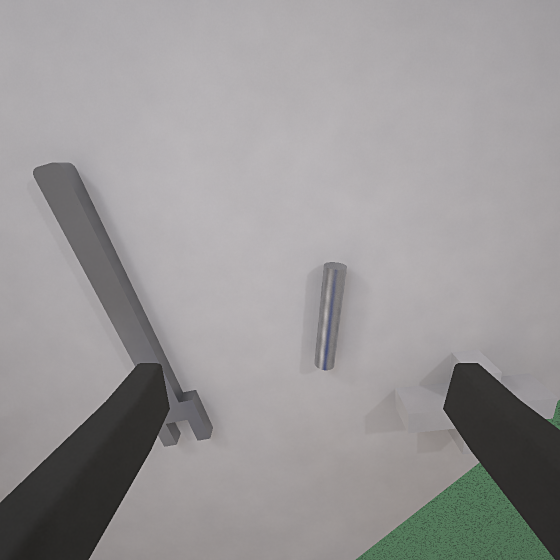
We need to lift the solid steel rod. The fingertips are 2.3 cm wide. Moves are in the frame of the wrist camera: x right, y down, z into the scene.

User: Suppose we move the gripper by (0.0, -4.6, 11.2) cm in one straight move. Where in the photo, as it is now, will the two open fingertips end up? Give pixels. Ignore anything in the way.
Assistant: (223, 274) and (364, 274)

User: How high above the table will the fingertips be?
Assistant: 2.9 cm

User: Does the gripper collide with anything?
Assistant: No.

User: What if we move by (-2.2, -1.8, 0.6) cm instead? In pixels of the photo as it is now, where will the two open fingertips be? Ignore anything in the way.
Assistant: (116, 338) and (385, 338)

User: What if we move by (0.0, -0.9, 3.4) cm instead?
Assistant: (192, 344) and (409, 344)
